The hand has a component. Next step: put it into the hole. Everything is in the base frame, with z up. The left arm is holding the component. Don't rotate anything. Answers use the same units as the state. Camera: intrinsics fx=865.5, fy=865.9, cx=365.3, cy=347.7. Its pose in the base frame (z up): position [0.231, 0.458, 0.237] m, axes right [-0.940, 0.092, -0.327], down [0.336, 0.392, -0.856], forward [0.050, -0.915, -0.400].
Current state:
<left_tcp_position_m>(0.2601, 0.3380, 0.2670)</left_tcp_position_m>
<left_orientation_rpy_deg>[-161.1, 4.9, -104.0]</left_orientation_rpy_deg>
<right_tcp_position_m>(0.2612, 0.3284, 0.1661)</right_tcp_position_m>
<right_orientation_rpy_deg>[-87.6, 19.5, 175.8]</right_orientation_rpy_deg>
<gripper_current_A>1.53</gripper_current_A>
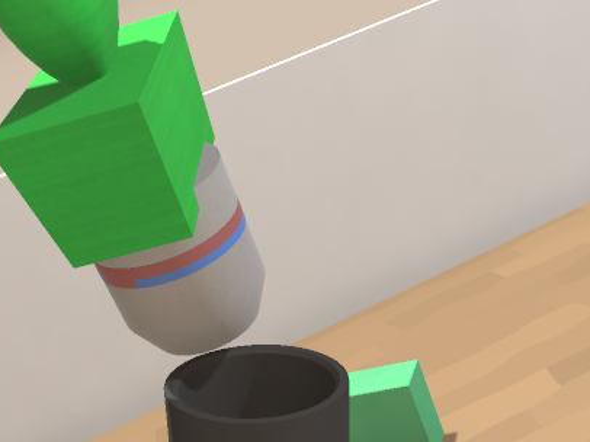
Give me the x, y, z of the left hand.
(0.2601, 0.3380, 0.2670)
